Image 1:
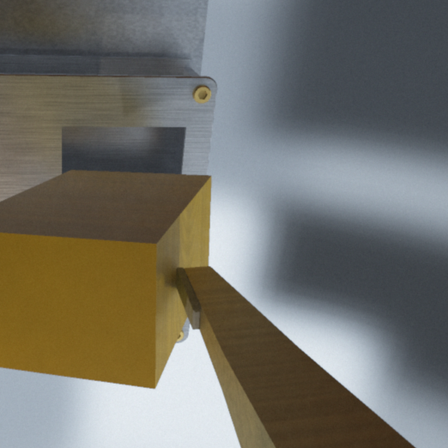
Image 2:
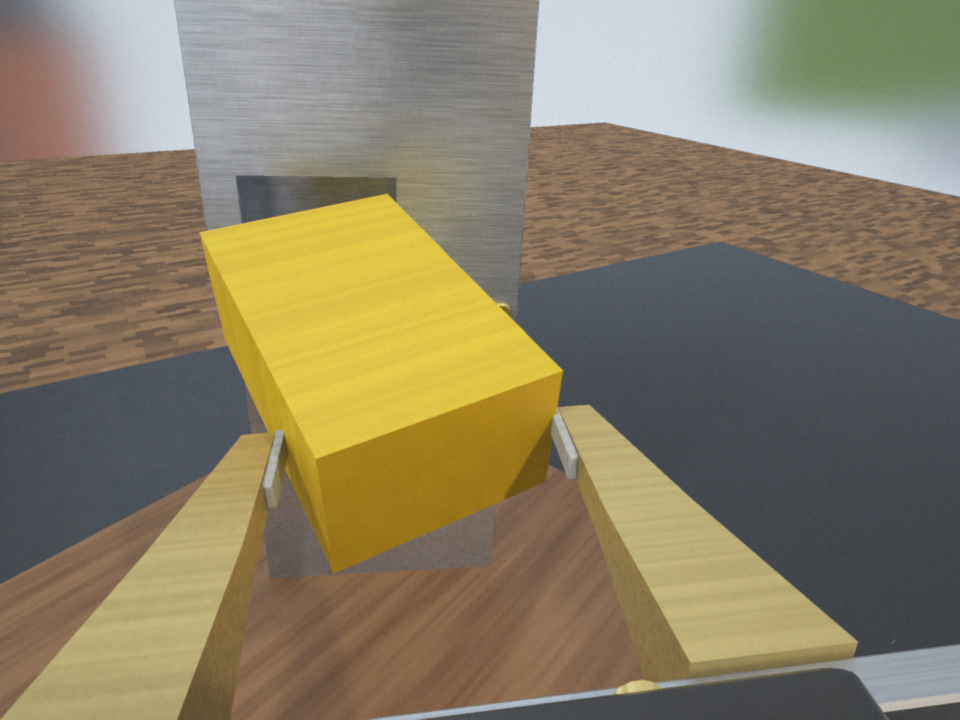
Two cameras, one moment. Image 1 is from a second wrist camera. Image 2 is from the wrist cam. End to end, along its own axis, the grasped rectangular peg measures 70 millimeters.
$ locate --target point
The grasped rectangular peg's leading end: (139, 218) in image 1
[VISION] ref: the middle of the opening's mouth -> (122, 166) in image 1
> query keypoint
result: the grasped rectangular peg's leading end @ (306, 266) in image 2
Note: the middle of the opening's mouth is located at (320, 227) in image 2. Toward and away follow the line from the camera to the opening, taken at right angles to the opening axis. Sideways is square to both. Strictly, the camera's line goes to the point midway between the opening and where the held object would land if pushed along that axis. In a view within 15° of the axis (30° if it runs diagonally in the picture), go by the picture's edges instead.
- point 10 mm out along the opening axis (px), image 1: (126, 176)
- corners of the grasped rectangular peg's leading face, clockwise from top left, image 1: (71, 169), (211, 175), (208, 269), (73, 257)
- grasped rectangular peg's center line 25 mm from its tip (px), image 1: (114, 241)
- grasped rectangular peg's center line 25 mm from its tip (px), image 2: (346, 324)
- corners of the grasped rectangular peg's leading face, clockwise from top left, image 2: (199, 232), (387, 194), (391, 293), (224, 338)
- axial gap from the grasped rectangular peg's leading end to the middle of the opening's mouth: 37.9 mm
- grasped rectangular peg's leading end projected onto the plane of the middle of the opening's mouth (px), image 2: (319, 220)
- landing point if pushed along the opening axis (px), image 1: (122, 171)
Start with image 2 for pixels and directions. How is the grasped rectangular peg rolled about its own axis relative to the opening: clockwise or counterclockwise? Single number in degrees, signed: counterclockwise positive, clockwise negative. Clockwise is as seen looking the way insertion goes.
+3.9
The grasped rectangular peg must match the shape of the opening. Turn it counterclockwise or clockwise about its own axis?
clockwise
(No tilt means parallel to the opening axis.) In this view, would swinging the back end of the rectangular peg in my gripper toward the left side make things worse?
No
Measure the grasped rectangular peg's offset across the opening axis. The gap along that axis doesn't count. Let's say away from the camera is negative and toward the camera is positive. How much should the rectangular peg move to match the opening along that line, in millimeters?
-1.8 mm
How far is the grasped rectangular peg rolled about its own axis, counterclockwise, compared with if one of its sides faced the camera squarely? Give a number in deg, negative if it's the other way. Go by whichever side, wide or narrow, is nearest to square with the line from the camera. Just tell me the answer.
-22.8
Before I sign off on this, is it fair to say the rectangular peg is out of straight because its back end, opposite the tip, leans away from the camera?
Yes
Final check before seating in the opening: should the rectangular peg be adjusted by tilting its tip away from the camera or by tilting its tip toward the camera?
It should be adjusted by tilting its tip 2.9° away from the camera.
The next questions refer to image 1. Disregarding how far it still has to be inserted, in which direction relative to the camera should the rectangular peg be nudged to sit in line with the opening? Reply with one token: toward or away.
toward
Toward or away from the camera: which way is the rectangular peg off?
Away from the camera
